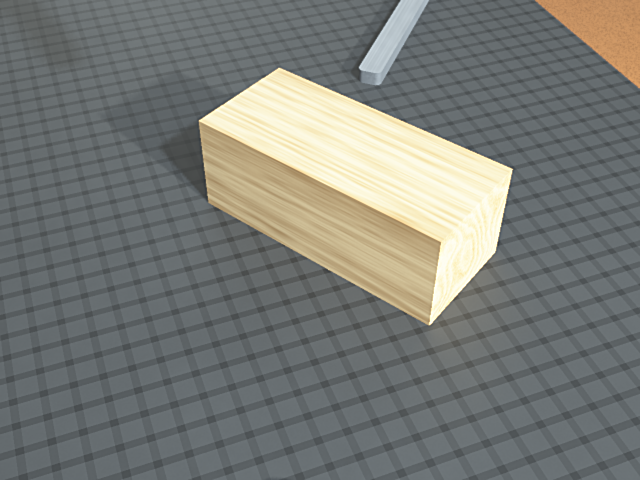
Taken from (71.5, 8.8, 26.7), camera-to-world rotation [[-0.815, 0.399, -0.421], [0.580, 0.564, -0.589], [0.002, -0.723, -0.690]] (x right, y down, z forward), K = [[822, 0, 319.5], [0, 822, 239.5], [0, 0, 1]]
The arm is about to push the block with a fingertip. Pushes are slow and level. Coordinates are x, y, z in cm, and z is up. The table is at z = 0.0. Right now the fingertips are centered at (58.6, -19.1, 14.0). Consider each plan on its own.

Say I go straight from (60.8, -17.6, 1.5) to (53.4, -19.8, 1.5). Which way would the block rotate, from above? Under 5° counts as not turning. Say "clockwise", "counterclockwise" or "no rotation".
clockwise

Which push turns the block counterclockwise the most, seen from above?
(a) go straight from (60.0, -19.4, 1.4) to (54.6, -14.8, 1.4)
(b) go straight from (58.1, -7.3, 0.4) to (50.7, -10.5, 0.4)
(b)

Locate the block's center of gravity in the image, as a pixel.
(348, 187)
